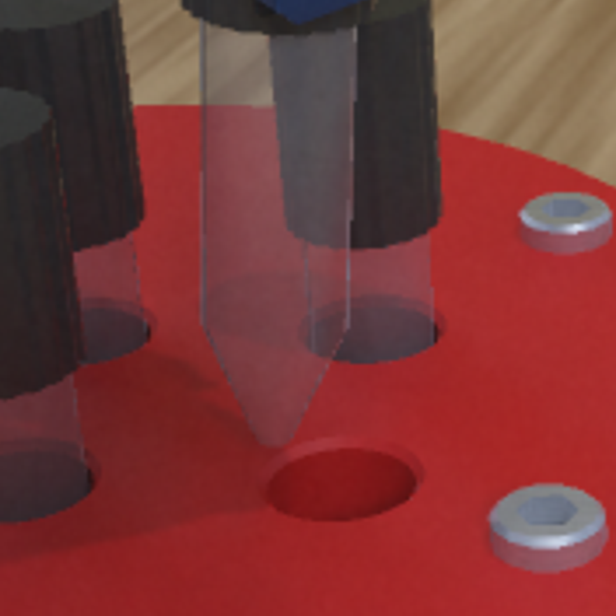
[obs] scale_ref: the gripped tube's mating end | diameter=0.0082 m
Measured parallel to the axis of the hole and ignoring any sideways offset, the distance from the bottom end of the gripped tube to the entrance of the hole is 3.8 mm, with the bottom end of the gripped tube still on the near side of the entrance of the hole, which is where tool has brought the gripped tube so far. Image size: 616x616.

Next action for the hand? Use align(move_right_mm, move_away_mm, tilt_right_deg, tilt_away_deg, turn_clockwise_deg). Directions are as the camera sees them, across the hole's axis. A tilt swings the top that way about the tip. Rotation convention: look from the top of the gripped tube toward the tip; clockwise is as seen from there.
align(3.7, 1.2, -6, -1, 0)
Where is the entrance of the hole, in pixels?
(340, 477)
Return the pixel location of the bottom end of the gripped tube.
(273, 437)
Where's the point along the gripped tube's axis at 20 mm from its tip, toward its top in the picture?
(277, 111)
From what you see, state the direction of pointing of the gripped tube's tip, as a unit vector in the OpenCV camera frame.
[-0.07, 0.87, 0.49]
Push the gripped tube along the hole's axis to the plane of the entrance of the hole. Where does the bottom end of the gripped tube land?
(279, 493)
